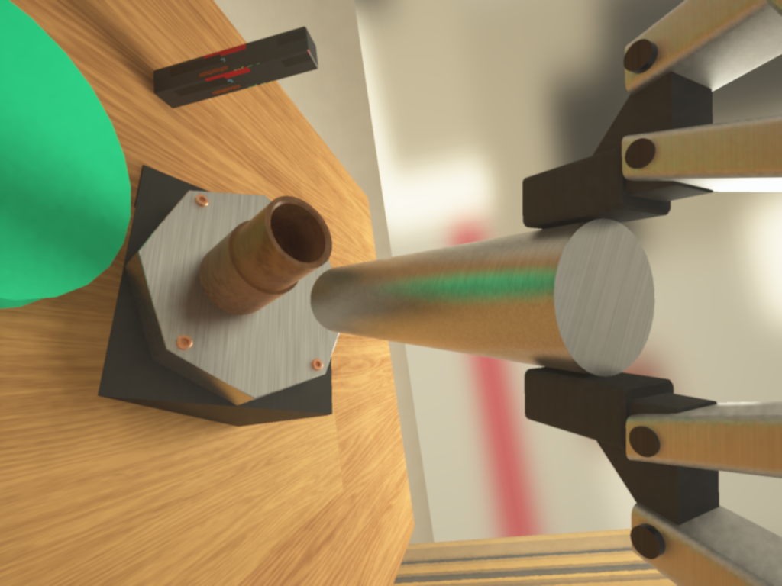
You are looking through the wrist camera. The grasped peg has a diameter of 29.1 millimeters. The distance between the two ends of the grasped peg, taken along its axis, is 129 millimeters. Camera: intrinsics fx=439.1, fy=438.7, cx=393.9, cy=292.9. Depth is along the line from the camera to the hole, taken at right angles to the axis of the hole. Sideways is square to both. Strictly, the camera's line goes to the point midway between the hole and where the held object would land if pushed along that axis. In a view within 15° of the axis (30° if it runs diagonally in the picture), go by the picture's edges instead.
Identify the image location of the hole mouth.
(300, 231)
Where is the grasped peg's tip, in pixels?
(342, 299)
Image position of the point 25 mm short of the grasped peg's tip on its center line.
(366, 299)
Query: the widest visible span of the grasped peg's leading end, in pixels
66
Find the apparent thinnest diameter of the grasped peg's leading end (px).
61
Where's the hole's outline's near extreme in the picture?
(278, 242)
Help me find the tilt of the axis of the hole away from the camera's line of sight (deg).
46.1
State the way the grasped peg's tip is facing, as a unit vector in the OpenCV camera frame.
[-0.49, 0.02, 0.87]
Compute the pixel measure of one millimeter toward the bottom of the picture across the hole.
2.2
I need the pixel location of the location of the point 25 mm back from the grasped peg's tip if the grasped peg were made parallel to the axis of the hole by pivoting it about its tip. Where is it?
(381, 278)
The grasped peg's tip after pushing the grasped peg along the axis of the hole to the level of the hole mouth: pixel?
(330, 305)
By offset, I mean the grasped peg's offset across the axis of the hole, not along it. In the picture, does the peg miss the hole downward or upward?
It misses downward in the picture.
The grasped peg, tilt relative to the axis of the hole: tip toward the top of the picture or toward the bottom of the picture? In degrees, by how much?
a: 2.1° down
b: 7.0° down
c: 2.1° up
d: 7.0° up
d
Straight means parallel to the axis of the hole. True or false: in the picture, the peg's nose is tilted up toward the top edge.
True
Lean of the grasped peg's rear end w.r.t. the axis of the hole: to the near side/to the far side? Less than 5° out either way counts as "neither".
near side
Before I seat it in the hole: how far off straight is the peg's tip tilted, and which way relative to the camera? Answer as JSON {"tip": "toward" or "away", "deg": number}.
{"tip": "away", "deg": 26.7}
